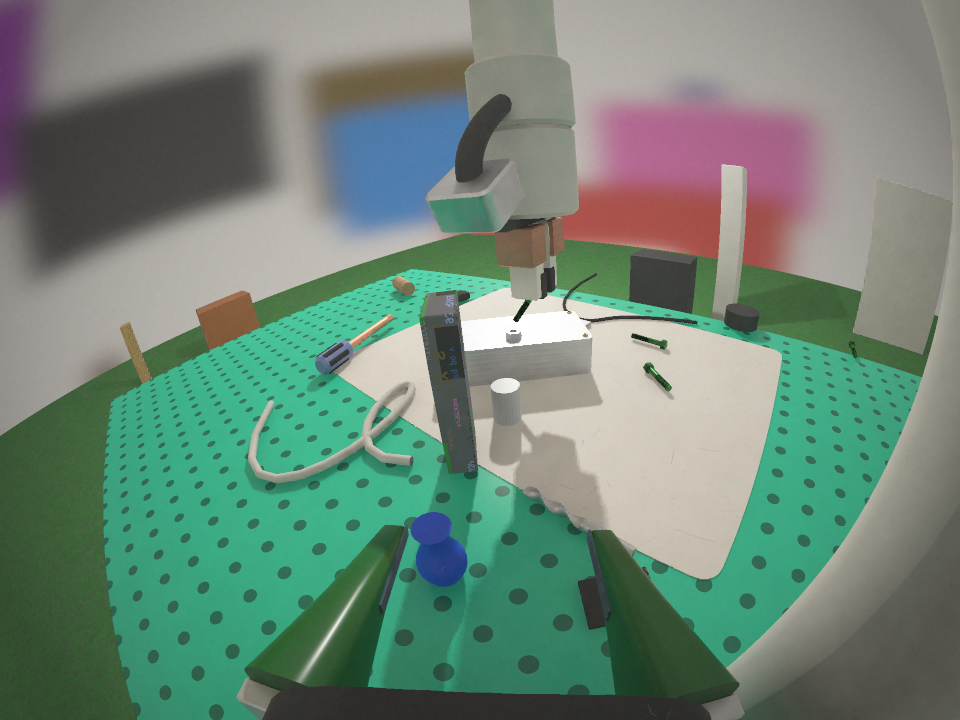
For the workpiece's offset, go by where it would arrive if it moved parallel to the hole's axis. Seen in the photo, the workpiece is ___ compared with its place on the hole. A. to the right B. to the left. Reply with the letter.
A
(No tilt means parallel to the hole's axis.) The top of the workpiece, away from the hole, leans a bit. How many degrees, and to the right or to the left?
34° to the right
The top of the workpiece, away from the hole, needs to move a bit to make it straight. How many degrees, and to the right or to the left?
34° to the left
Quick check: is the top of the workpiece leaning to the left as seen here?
No.
